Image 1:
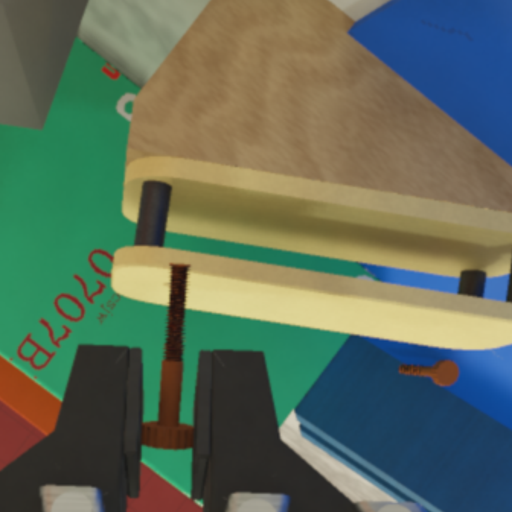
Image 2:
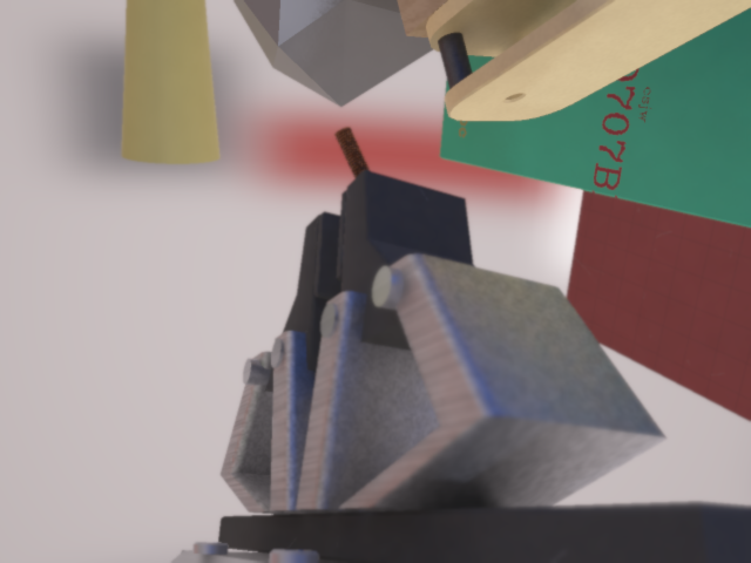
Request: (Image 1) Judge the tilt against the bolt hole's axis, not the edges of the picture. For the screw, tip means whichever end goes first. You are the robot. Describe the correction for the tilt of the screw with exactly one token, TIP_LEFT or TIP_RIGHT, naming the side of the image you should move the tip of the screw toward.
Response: TIP_RIGHT
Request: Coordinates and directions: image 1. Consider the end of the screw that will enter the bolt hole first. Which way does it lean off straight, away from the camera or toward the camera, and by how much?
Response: Toward the camera, 11°
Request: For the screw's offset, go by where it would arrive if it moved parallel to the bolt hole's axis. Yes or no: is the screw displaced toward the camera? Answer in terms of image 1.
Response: Yes
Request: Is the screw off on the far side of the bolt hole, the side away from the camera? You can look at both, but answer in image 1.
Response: No
